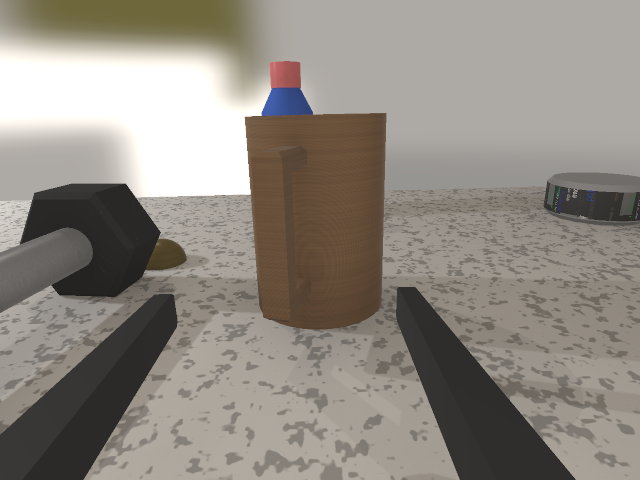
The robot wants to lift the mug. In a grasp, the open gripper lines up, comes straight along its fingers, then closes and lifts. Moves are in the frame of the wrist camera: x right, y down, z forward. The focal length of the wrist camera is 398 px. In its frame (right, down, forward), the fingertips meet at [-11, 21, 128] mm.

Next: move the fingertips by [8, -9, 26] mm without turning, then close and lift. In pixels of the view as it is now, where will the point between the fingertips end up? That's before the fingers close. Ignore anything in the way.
[313, 269]

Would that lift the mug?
No.
